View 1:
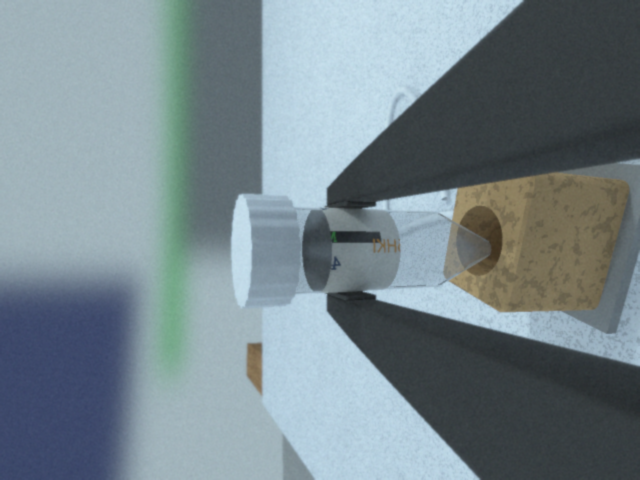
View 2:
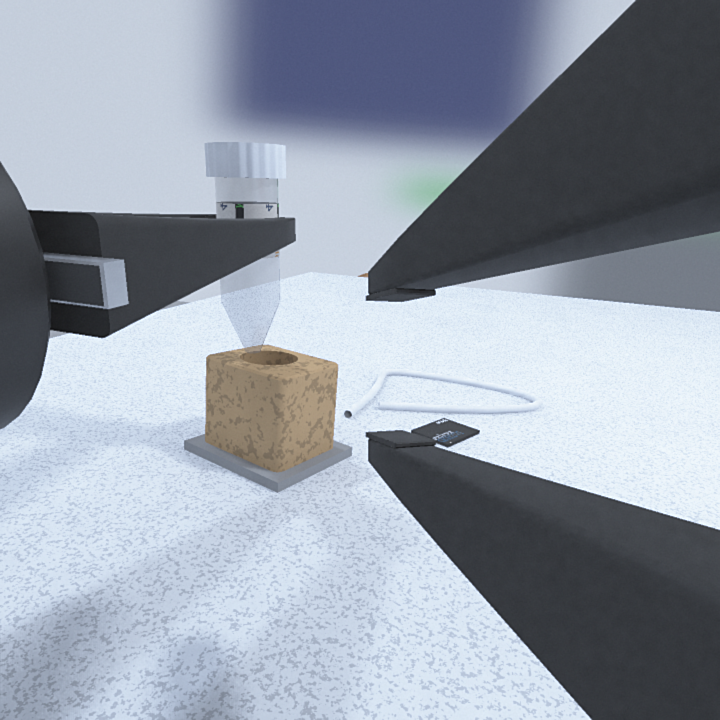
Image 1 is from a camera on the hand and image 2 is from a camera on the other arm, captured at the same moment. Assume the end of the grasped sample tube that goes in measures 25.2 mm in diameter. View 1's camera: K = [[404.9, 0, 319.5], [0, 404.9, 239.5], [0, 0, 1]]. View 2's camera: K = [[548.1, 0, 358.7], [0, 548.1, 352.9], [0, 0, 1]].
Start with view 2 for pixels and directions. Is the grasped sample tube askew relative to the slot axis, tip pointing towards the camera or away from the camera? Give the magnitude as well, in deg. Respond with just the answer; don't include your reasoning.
3° away
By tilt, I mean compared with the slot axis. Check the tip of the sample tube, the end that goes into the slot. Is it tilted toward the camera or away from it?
Away from it
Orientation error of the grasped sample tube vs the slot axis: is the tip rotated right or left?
right
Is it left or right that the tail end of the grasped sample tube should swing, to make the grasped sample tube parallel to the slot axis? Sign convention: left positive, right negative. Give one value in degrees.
-4
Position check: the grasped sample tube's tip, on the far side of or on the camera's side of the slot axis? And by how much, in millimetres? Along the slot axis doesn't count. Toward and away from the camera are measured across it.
6.5 mm to the camera's side
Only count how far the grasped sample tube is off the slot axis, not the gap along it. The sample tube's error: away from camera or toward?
Toward the camera.
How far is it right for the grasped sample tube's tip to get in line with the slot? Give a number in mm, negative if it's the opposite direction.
7.3
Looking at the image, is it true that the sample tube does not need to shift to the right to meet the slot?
No
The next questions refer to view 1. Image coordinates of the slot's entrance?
[477, 240]
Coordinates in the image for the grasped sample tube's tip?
[484, 248]
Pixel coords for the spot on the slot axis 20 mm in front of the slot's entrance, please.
[431, 239]
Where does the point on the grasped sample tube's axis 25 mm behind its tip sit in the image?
[424, 249]
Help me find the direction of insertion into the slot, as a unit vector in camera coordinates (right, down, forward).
[0.96, 0.03, 0.28]
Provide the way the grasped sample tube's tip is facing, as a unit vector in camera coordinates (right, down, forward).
[0.93, 0.00, 0.36]
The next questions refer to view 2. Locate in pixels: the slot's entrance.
[269, 357]
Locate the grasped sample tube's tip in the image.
[253, 351]
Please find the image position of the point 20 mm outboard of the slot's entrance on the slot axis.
[270, 314]
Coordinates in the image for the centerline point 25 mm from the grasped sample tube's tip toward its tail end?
[251, 295]
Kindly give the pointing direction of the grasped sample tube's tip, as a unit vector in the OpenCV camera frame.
[-0.02, 0.95, 0.30]
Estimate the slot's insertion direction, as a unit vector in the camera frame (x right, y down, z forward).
[-0.08, 0.97, 0.24]
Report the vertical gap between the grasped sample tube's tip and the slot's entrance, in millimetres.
4.3
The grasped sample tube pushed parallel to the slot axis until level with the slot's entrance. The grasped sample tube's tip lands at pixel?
[252, 360]
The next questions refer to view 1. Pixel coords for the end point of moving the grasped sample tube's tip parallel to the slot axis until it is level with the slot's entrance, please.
[494, 248]
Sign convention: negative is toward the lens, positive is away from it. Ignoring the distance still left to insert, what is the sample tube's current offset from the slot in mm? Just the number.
-9.4
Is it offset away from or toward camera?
Toward
